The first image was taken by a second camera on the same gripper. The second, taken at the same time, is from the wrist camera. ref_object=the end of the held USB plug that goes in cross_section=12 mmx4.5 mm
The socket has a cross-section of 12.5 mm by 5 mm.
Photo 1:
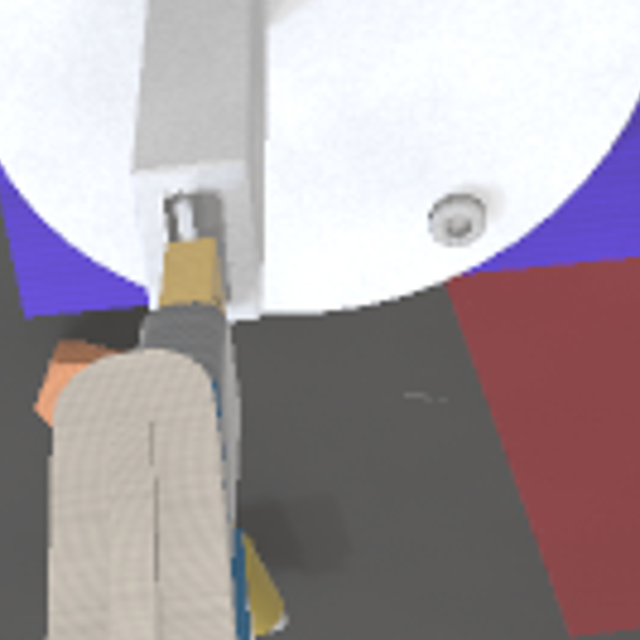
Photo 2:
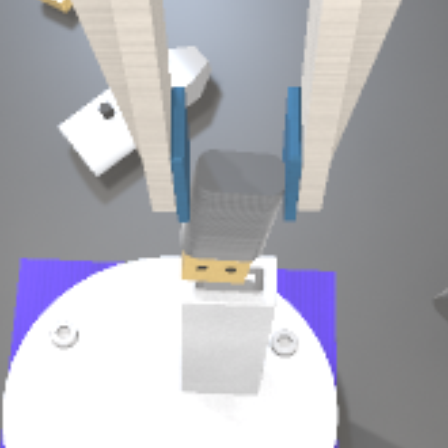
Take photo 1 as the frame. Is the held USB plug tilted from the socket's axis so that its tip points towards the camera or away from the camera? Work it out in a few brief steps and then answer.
Tip at (198, 295)
10 mm back along its center line: (192, 356)
If it were straight, that would be at (194, 365)
The difference has a component of 8.6 px towards the camera
At about 8.78 px/mm, that's 8.6 / 8.78 = 1.0 mm
Its rear end leans asin(1.0 / 10) = 6° that way, so its tip points away from the camera
So: away

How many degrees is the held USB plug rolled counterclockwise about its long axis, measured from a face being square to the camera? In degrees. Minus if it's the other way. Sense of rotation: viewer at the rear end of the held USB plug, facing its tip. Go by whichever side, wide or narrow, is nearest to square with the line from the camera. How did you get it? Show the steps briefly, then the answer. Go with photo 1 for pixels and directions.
Across its tip, its midline runs from (174, 298) to (222, 292)
Square to the camera, that would run from (174, 293) to (223, 296)
So it's rolled about 12° counterclockwise
So: 12

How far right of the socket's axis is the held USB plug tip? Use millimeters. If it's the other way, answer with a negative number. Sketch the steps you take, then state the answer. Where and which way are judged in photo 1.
Tip at (198, 295), socket at (197, 249)
Gap along the axis ≈ 2.3 mm
Pushed straight in, it lands at (199, 279)
Its miss has a component of 3.0 px right
Scale that way ≈ 10.92 px/mm
Offset = 3.0 / 10.92 = 0.3 mm
So: 0.3

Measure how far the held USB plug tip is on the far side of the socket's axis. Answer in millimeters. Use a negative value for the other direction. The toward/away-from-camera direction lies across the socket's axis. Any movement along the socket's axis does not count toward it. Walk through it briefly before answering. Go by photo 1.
Photo 1: tip at (198, 295), socket at (197, 249)
Photo 2: tip at (212, 271), socket at (229, 278)
Let g be the gap along the axis, d the offset away from photo 1's camera, and s the offset to the right in photo 1
s ≈ 0.3 mm
In photo 1 it looks 4.1 mm out along the axis: 0.6 g + 0.8 d = 4.1
In photo 2 it looks -3.4 mm across the axis (right is positive): -1.0 d - 0.08 s = -3.4
Solving: g = 2.3 mm, d = 3.4 mm
So: 3.4

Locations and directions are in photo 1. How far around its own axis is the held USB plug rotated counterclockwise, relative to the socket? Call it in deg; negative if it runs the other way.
2
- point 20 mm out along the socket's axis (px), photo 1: (190, 393)
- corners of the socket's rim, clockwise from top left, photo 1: (162, 195), (219, 189), (231, 301), (177, 306)
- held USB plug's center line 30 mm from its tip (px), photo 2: (236, 190)
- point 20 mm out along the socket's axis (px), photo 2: (234, 228)
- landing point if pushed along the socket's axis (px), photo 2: (211, 276)

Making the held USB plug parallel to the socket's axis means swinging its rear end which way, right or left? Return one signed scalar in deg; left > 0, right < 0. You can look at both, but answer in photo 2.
6

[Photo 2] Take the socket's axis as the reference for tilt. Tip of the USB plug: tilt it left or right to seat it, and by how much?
Right by 6°
